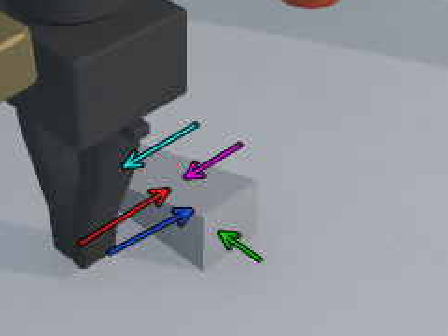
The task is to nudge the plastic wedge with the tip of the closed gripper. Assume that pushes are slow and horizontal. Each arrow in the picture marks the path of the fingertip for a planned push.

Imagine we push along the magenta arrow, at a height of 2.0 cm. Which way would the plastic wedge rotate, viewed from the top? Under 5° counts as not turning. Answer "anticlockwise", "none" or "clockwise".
none
